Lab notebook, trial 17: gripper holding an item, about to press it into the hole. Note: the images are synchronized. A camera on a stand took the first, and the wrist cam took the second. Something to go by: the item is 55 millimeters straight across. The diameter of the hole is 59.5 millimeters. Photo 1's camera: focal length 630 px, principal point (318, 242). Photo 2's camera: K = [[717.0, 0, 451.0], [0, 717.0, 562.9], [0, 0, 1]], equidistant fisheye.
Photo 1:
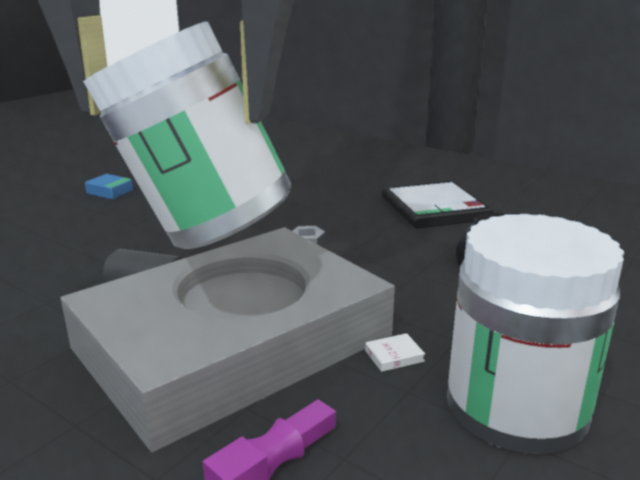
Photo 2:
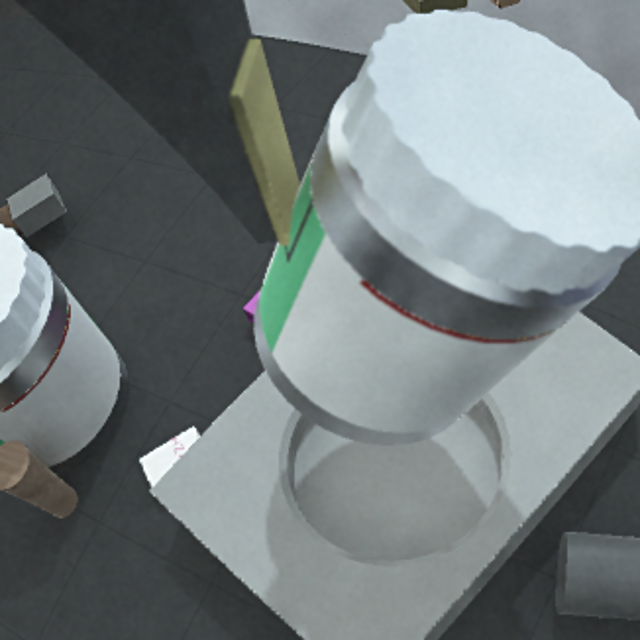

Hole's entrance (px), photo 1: (242, 282)
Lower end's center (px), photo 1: (234, 216)
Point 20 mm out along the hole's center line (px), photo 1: (239, 242)
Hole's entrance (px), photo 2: (393, 452)
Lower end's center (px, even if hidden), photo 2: (370, 338)
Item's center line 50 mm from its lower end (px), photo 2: (465, 202)
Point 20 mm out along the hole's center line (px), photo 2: (387, 420)
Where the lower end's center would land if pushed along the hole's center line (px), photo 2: (385, 410)
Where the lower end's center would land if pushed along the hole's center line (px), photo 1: (239, 295)

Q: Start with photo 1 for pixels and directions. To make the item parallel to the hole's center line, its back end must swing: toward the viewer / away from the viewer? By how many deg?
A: Toward, 8 deg

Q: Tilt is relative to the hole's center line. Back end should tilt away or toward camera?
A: toward

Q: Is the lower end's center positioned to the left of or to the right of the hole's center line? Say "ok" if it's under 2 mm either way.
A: ok

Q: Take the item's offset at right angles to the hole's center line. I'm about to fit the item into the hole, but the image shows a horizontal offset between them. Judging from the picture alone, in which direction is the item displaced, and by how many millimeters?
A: Left, 1.5 mm.

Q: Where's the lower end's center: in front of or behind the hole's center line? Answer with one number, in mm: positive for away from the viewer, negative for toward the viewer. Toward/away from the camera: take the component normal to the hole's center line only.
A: -12.9

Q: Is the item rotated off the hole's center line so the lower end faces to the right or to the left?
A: Right
